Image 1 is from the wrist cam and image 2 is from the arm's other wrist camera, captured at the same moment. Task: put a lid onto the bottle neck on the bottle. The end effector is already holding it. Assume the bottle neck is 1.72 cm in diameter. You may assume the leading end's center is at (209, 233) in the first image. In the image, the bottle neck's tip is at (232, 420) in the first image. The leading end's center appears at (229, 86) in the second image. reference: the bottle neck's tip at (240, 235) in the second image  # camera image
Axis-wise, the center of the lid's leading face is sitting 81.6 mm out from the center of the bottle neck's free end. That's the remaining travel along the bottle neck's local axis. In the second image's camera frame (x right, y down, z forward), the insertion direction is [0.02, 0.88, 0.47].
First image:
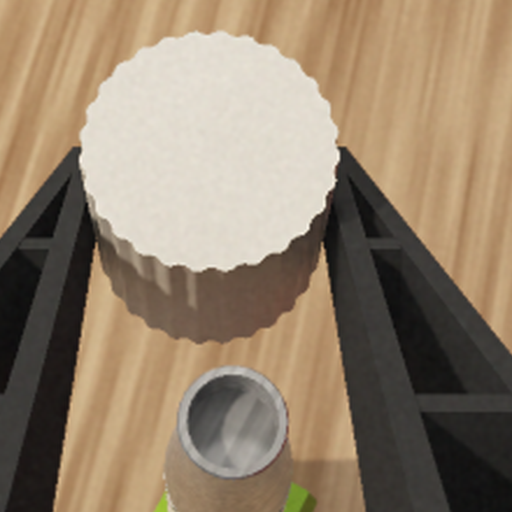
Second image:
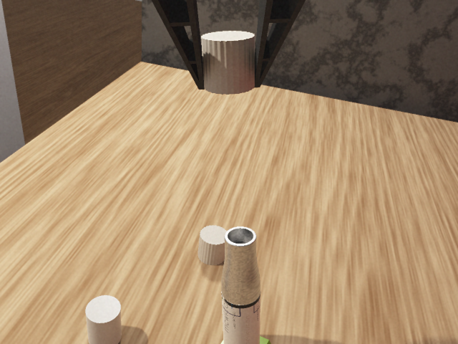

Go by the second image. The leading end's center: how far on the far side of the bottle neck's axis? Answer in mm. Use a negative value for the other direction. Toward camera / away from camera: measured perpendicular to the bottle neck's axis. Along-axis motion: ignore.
-0.1
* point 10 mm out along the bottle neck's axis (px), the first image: (234, 405)
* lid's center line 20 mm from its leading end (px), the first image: (209, 153)
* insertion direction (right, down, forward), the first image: [-0.01, 0.50, 0.87]
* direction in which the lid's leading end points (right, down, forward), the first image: [0.00, 0.50, 0.87]
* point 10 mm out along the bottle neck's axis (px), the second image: (240, 220)
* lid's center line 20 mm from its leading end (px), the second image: (228, 39)
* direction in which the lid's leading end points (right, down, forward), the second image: [0.03, 0.88, 0.48]
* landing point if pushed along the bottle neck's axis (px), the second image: (232, 236)
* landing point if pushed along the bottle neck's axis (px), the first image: (205, 420)
